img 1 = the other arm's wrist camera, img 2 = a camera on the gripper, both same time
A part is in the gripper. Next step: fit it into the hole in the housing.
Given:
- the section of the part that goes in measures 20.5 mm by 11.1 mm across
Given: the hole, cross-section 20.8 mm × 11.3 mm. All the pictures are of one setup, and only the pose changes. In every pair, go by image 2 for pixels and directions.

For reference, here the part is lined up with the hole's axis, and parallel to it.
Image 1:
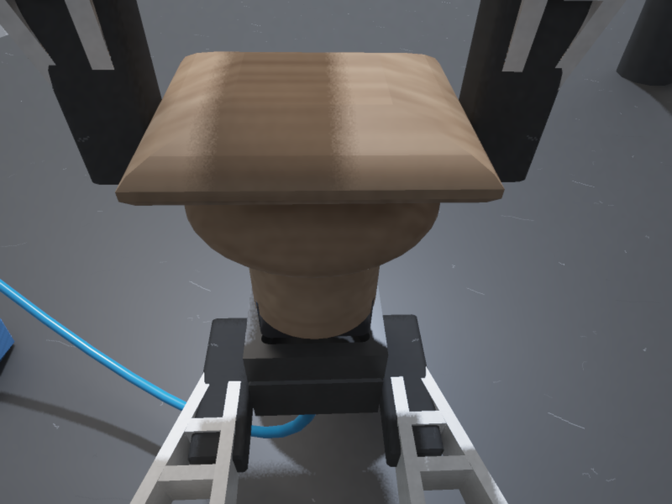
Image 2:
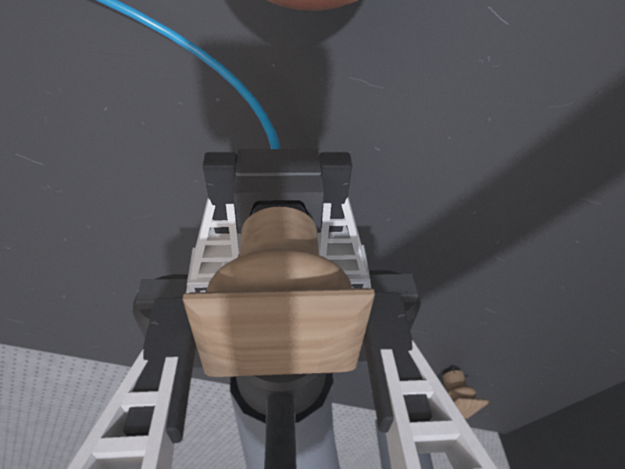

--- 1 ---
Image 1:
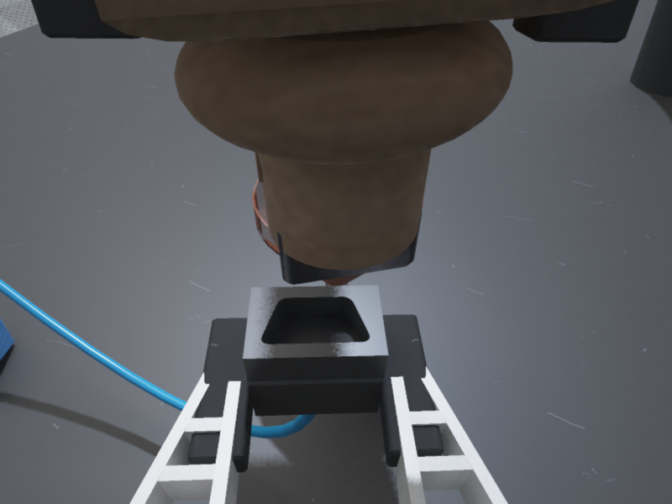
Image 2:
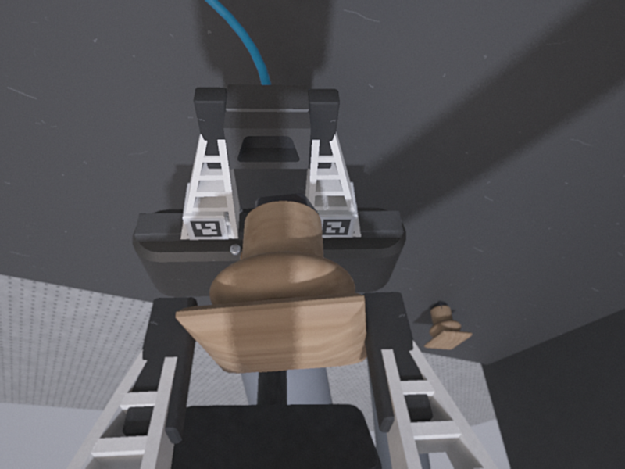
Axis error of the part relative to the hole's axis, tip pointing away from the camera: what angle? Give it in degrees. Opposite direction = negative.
0

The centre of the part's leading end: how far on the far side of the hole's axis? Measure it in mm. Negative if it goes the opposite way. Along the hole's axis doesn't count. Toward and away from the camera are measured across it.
3
